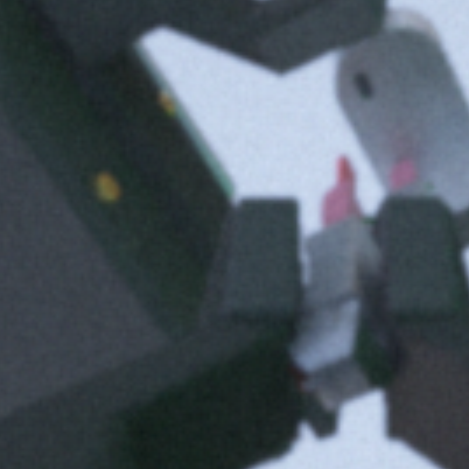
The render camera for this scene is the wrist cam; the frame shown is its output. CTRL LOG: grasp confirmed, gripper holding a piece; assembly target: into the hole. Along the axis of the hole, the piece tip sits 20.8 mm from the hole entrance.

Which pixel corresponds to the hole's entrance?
[363, 86]
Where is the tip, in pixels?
[347, 166]
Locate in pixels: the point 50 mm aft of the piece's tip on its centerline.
[342, 340]
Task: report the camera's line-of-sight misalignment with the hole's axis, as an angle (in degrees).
16.2 degrees
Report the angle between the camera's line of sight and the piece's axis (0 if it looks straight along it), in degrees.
24.1 degrees
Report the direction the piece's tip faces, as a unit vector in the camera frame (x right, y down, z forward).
[-0.03, -0.56, 0.83]
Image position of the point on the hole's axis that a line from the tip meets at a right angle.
[365, 124]
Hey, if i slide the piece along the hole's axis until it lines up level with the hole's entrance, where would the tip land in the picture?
[347, 125]
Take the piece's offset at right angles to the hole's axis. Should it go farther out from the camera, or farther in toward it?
Farther in toward the camera, 7 mm.
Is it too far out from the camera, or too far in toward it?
Too far out from the camera, 7 mm.
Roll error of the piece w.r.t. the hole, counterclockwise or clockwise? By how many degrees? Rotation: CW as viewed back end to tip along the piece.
Hard to tell from this view: somewhere between 7.0 degrees clockwise and 23.0 degrees counterclockwise. A closer look or another angle would help.
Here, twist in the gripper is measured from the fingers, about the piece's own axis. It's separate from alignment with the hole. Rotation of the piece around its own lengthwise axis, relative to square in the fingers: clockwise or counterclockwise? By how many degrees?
Unclear from this view: probably between 10.0 degrees counterclockwise and 41.0 degrees counterclockwise. I'd look again from closer, or from another side.
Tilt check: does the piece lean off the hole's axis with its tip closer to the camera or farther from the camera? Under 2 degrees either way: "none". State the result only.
Closer
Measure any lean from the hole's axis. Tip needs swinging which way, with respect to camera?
Away from the camera.
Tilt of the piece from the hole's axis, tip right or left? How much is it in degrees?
Right, 0.3 degrees
